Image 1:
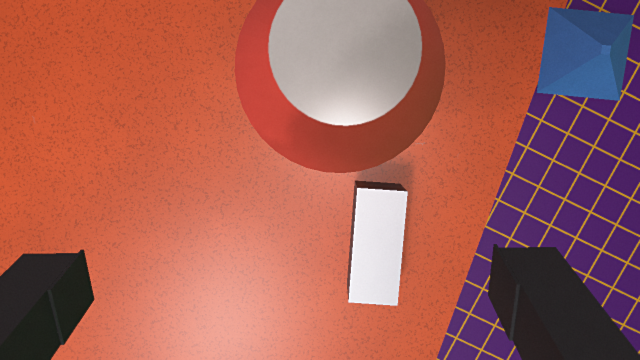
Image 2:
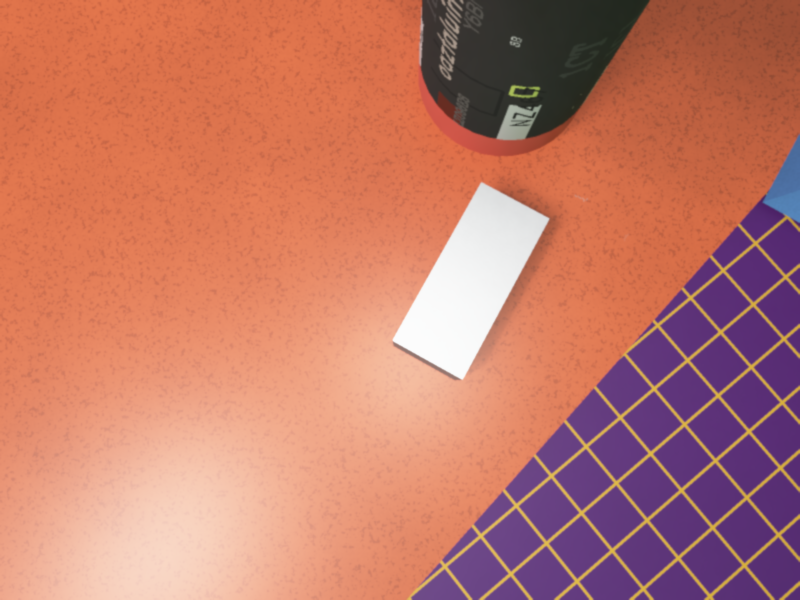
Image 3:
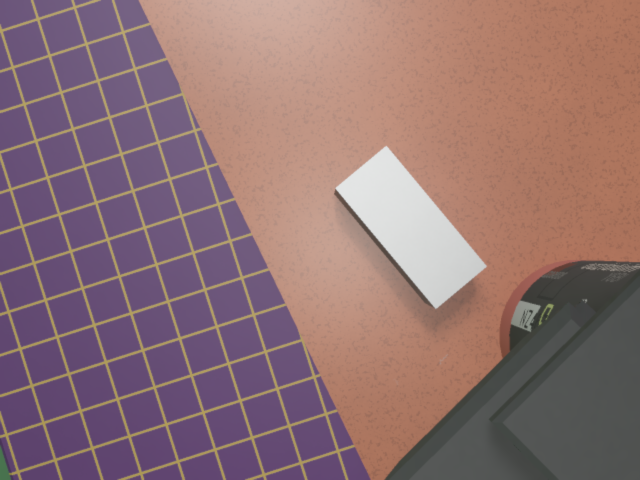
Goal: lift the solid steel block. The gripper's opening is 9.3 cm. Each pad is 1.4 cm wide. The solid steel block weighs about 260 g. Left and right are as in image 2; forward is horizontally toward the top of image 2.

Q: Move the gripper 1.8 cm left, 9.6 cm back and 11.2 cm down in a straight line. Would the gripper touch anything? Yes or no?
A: No
